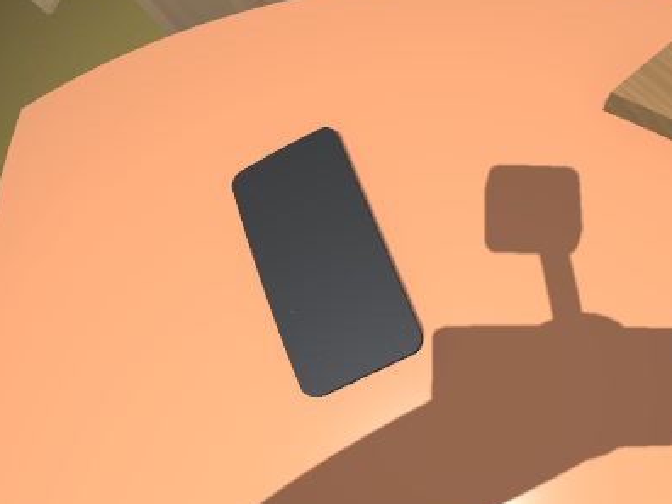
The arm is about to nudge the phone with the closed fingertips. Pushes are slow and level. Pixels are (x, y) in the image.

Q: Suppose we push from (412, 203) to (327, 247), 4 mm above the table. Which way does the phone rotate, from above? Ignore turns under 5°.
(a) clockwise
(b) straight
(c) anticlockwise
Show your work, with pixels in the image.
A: In the image, it goes mostly left.
The center of mass is at (317, 253).
The push's line passes through the center of mass.
Pushing left, through the center of mass, slides it with almost no turn.
Answer: b
